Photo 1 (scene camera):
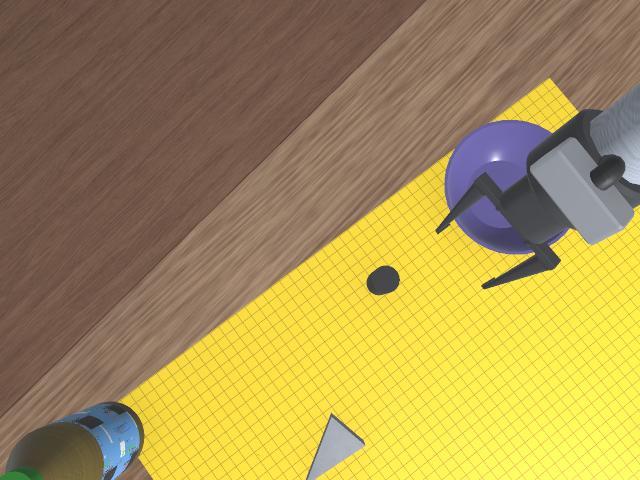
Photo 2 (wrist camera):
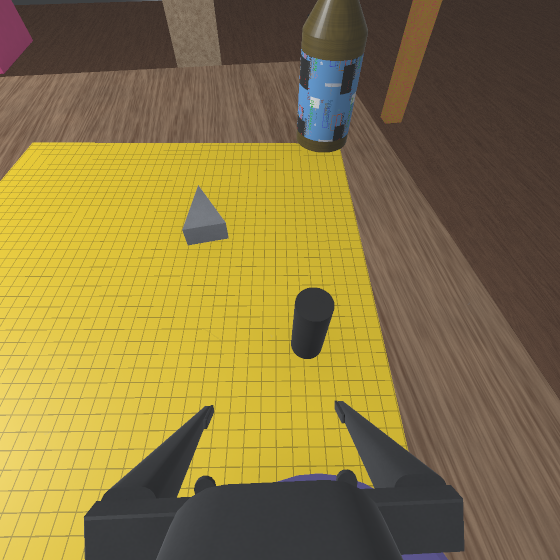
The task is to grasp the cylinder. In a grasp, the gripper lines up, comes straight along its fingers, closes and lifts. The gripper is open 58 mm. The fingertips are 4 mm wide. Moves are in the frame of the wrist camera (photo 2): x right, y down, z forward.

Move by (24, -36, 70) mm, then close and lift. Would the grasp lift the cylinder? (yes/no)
yes
